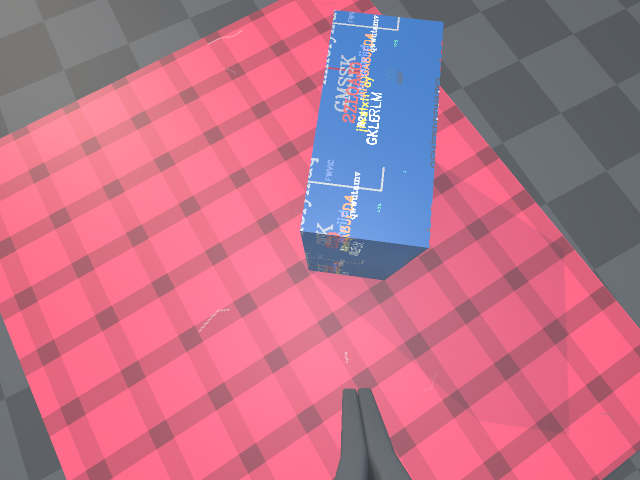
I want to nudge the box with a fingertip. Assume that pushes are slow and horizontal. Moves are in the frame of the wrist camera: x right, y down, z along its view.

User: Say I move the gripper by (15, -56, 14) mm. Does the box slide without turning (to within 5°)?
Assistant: No

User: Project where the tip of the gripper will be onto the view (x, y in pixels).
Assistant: (399, 220)

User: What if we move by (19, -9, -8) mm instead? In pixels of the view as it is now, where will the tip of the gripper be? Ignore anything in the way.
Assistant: (430, 393)

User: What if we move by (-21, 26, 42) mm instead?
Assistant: (293, 425)

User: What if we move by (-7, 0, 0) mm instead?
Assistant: (333, 411)

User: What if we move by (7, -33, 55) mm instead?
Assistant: (359, 276)

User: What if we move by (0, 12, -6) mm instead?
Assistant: (359, 466)

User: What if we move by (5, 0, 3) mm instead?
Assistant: (373, 406)
